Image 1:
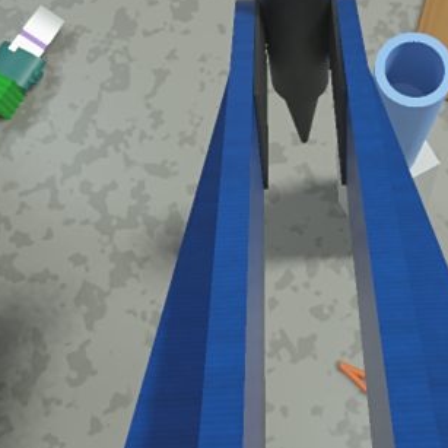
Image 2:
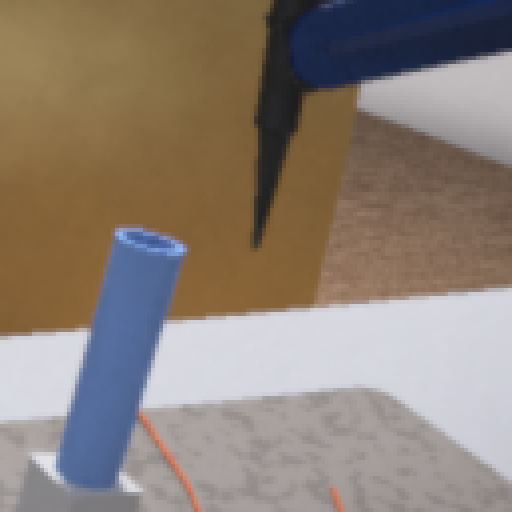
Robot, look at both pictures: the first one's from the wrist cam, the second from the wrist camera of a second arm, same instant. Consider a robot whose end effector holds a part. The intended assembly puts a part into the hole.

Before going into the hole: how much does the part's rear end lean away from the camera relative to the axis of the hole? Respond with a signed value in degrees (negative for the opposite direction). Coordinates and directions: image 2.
-2

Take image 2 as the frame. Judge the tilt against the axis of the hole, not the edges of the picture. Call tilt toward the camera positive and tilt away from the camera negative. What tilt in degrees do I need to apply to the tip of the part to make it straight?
+2°

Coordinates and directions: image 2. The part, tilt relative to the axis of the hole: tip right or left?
right

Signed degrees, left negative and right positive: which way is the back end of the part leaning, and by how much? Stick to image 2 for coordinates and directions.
-6°

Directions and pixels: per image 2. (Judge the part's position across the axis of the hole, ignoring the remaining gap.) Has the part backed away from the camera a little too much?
No

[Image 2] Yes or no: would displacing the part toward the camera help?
No
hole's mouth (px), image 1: (414, 69)
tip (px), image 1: (304, 139)
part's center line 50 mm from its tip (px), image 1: (295, 8)
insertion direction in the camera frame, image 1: [0.01, 0.33, 0.95]
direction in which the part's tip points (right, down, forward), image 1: [0.02, 0.43, 0.90]
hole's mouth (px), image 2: (150, 241)
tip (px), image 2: (255, 249)
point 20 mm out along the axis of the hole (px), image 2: (170, 162)
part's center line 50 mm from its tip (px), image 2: (290, 28)
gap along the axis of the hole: 0.90 cm
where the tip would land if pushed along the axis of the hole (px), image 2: (244, 287)
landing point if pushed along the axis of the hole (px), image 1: (304, 151)

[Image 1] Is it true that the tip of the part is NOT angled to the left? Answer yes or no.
yes

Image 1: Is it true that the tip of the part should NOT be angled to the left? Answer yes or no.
no

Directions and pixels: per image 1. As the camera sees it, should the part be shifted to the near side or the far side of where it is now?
the far side

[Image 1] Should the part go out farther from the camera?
Yes
